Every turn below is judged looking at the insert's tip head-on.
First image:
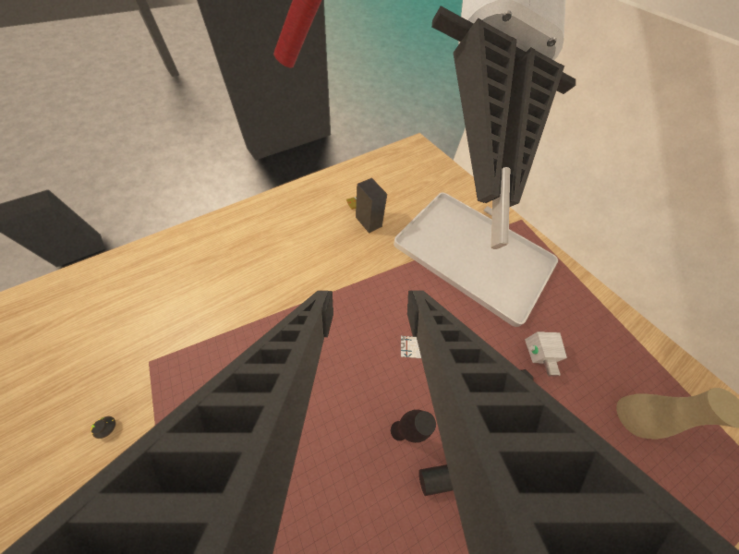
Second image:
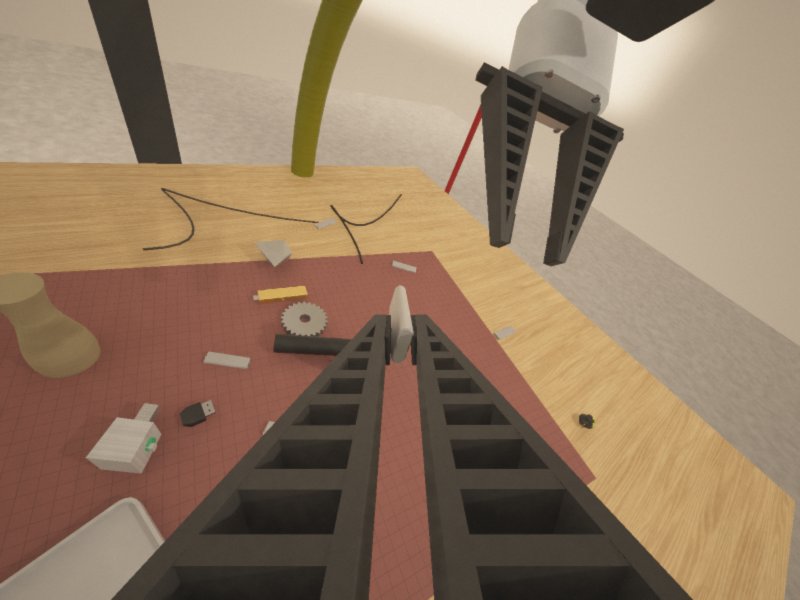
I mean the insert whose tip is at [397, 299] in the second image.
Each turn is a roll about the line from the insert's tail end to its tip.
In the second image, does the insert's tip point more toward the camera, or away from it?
Away

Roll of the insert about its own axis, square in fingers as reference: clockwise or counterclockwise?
Counterclockwise

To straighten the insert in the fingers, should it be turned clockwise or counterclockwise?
Clockwise
